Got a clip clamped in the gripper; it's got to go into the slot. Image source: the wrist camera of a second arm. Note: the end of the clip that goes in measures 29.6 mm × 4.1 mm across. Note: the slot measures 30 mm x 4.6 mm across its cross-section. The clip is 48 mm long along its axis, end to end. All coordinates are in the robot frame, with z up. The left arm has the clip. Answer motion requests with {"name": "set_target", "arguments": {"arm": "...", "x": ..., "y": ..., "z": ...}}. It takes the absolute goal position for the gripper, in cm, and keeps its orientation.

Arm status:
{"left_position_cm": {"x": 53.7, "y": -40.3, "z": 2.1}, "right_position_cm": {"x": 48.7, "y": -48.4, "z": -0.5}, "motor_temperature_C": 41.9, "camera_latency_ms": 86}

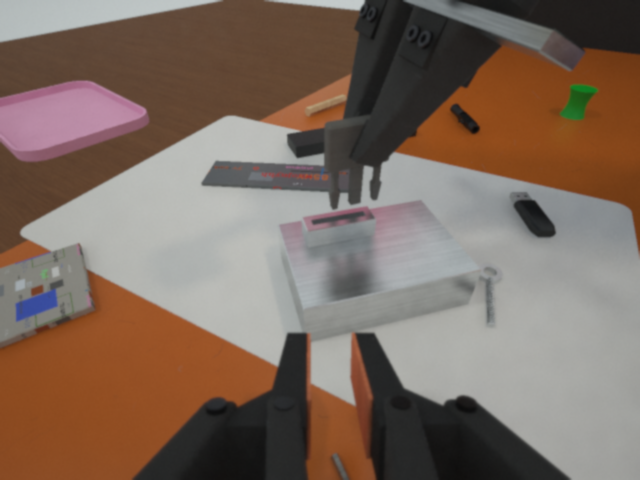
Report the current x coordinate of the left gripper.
53.7
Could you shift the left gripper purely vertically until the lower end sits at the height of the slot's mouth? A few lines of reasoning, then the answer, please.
Now at {"x": 53.7, "y": -40.3, "z": 2.1}
Move by {"x": 0.0, "y": 0.0, "z": -0.5}
x: 53.7 + 0.0 = 53.7
y: -40.3 + 0.0 = -40.3
z: 2.1 - 0.5 = 1.6
Answer: {"name": "set_target", "arguments": {"arm": "left", "x": 53.7, "y": -40.3, "z": 1.6}}
